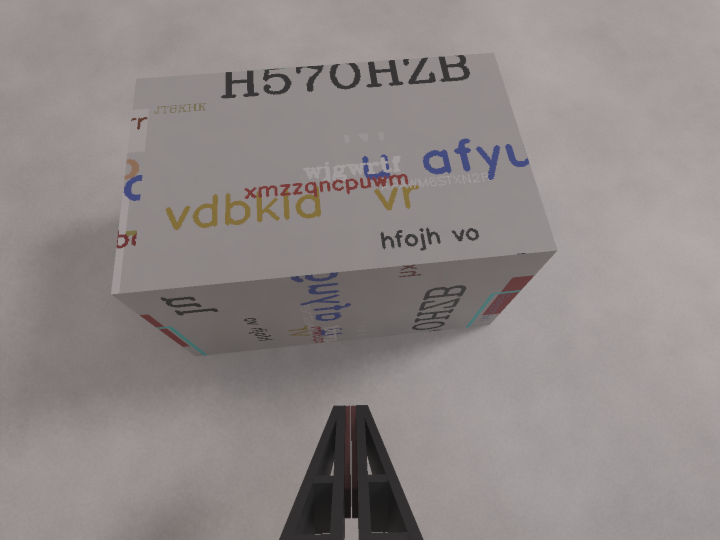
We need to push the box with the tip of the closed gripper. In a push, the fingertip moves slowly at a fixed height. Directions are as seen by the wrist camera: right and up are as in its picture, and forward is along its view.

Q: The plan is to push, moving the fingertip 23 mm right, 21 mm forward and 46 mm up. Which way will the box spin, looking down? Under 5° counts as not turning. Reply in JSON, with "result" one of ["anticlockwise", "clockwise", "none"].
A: {"result": "anticlockwise"}

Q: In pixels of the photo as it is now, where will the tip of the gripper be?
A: (432, 232)

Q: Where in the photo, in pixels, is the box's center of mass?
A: (333, 216)

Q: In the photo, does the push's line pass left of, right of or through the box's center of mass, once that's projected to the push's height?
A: Right of it
